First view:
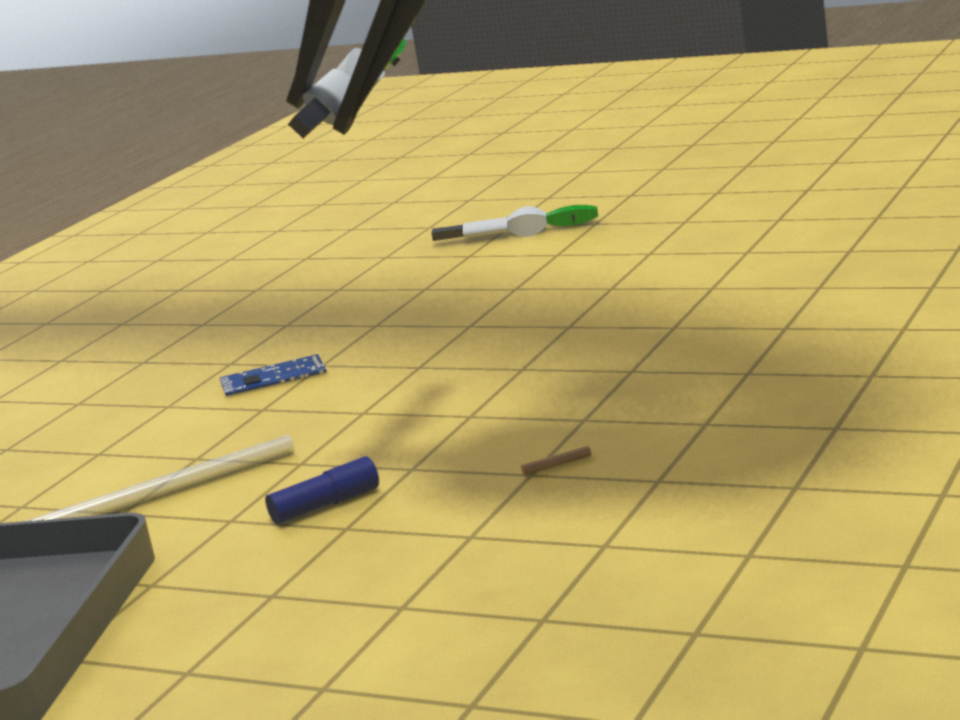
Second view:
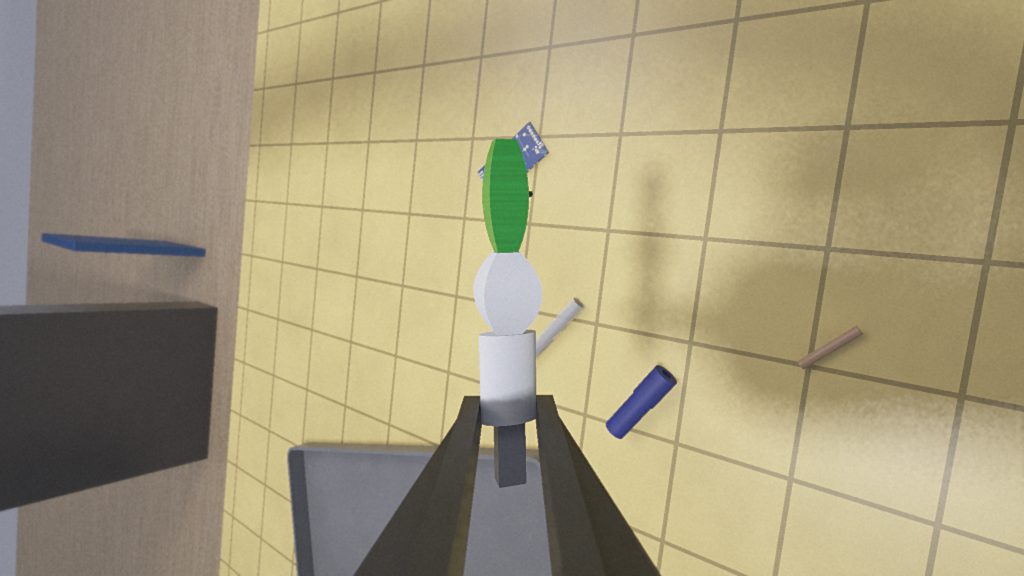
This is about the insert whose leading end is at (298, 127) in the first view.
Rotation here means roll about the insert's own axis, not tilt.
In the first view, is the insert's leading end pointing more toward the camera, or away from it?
Toward
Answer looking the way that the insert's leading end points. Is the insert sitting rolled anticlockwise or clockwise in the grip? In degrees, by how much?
Anticlockwise, 15.8°
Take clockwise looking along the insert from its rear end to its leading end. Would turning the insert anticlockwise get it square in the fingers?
No
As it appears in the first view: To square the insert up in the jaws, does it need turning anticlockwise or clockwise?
Anticlockwise
